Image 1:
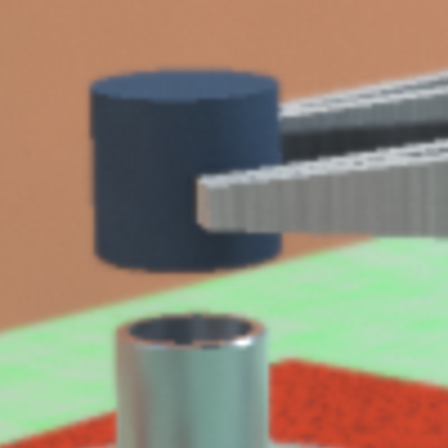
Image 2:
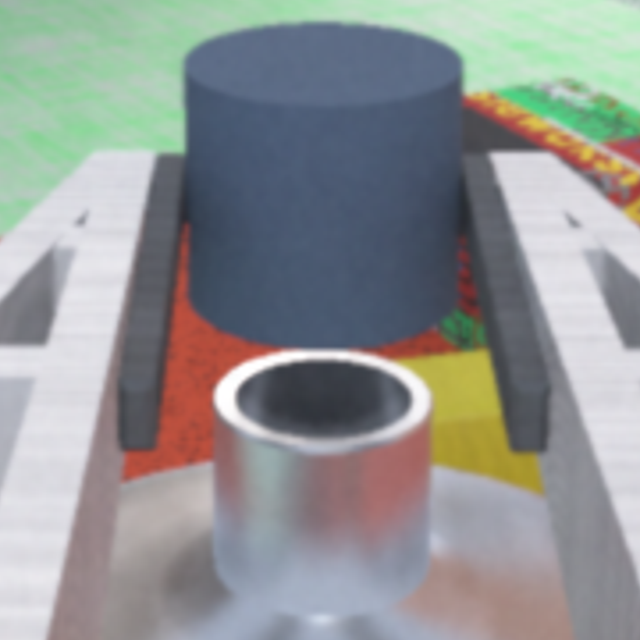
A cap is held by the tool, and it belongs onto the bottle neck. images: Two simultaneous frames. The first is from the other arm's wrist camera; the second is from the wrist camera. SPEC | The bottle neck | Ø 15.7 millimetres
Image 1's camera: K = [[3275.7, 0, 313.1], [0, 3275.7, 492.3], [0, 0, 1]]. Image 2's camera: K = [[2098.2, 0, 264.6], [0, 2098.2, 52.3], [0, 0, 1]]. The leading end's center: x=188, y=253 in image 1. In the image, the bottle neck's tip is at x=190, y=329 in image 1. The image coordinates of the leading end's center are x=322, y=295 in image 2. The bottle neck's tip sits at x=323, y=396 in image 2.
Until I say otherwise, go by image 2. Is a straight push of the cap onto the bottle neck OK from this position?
Yes. It's lined up and straight, so push it straight on.
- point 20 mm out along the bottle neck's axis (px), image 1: x=185, y=133
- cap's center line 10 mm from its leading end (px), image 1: x=186, y=155
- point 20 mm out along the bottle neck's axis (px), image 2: x=325, y=130
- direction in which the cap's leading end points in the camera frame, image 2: [0.00, 0.96, 0.30]
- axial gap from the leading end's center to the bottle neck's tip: 7.8 mm
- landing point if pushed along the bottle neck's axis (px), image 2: x=321, y=396
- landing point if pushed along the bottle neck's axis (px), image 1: x=190, y=329
